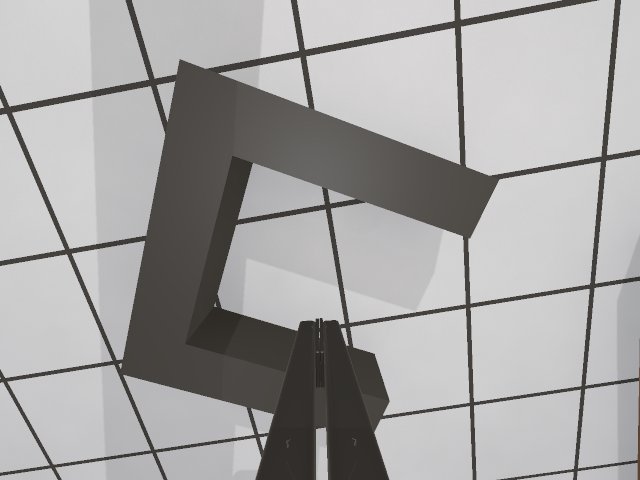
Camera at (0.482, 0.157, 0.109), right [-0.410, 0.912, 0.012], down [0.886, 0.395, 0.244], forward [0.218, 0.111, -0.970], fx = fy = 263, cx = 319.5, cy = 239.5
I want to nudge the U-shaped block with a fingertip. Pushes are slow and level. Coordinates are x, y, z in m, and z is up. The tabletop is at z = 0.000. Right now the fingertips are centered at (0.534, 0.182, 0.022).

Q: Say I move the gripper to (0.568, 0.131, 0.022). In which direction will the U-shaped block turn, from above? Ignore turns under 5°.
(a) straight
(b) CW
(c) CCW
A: b
